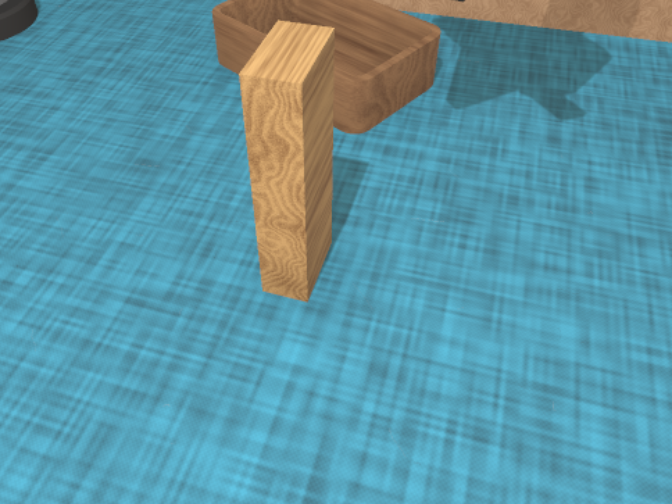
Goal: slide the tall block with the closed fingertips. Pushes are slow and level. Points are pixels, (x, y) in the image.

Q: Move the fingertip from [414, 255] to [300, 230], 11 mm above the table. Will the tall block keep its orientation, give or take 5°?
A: No.
